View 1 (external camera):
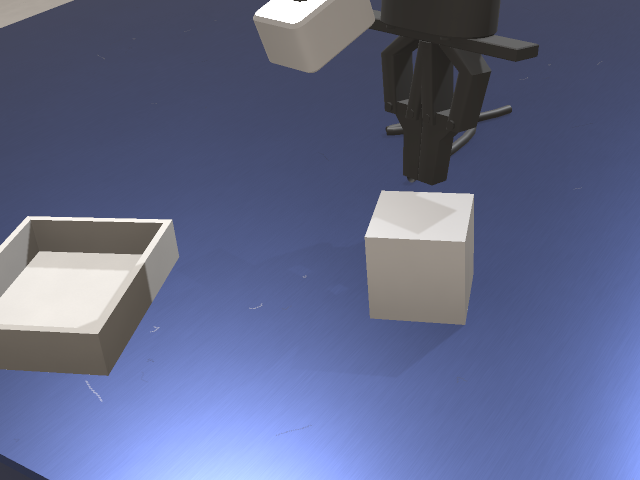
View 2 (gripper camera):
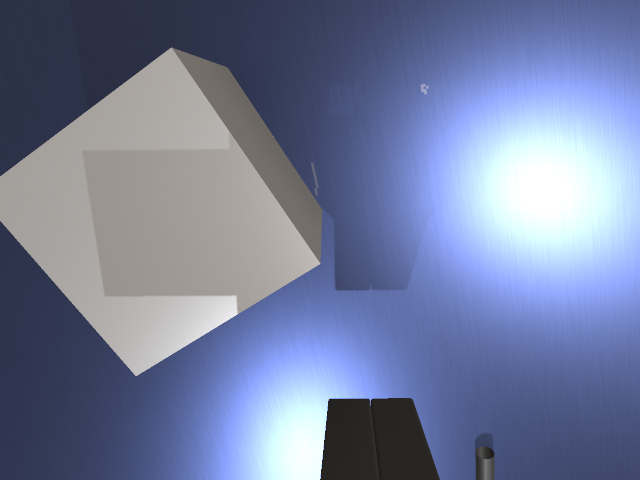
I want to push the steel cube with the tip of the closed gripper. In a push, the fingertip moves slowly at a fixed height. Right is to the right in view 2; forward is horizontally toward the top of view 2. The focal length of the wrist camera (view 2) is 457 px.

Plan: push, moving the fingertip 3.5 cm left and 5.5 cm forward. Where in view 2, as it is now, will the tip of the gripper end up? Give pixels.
(210, 189)

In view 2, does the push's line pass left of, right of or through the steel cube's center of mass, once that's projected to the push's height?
Right of it

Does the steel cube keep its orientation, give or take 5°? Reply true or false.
false
